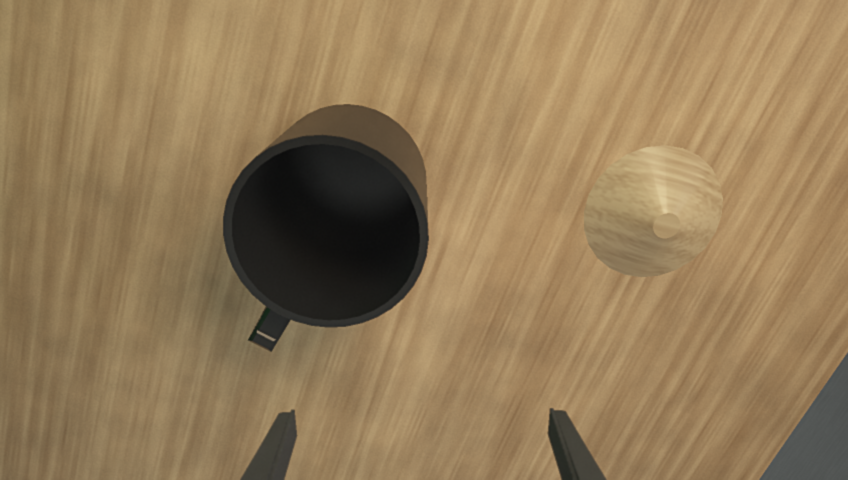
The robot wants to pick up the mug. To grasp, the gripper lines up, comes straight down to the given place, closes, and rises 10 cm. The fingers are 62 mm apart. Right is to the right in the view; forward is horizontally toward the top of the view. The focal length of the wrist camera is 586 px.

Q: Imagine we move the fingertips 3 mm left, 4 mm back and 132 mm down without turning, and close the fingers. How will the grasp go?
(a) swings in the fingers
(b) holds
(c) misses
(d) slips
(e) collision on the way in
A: b
